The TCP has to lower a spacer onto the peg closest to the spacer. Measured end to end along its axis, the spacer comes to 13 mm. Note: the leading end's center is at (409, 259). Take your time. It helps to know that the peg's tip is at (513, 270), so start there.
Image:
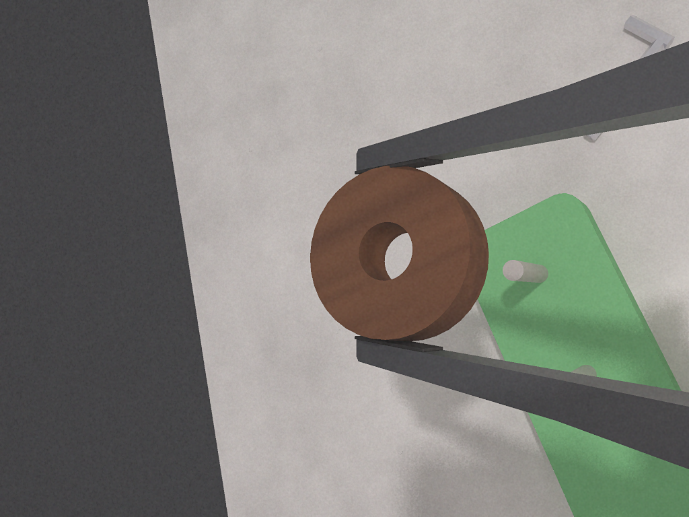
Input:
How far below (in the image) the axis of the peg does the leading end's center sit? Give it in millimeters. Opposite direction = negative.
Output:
0.6

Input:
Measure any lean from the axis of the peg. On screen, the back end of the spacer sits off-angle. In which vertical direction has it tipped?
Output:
Up

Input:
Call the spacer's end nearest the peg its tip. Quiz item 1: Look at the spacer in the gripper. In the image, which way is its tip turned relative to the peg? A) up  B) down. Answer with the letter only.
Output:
B

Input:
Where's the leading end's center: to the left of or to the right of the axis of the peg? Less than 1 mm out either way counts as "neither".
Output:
neither

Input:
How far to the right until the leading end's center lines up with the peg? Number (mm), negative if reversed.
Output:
0.5
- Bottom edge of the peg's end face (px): (513, 280)
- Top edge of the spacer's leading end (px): (411, 180)
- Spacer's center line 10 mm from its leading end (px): (391, 253)
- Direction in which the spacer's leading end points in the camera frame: [0.48, 0.14, 0.87]
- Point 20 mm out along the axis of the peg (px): (497, 268)

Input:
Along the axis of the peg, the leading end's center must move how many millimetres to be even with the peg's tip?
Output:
Unclear when looking along the axis: roughly 85 to 110 mm. A side view would settle it.
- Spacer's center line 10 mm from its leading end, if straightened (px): (391, 257)
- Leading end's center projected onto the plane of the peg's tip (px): (511, 272)
